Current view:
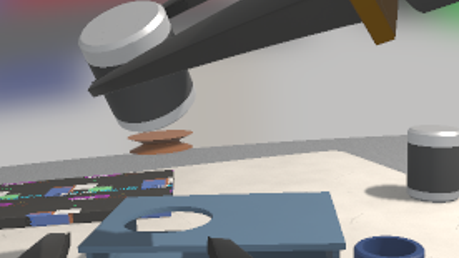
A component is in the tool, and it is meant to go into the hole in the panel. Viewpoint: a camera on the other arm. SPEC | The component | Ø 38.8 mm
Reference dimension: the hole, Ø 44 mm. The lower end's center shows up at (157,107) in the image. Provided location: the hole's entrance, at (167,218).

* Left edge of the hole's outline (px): (122,222)
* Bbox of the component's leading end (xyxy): [121, 84, 192, 132]
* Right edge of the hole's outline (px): (212,214)
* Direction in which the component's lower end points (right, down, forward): [0.33, 0.63, 0.70]

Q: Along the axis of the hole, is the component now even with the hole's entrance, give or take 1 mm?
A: No
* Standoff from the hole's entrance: 54 mm
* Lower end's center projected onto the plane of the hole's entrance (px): (166,219)
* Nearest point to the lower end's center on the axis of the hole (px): (157,106)
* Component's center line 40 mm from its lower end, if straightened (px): (149,20)

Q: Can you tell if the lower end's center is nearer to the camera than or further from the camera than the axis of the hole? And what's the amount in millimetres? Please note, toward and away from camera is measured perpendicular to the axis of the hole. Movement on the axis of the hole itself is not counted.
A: Unclear from this view: probably between 3 mm nearer and 9 mm further. I'd look again from closer, or from another side.

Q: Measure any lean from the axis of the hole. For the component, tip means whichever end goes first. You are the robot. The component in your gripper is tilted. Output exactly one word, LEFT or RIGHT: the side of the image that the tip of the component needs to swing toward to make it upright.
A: LEFT

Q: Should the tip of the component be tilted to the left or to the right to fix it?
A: The tip should be tilted to the left.

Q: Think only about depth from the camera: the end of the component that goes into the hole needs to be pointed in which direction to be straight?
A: Toward the camera

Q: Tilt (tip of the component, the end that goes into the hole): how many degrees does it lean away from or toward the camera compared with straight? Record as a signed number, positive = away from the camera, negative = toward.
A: 29°
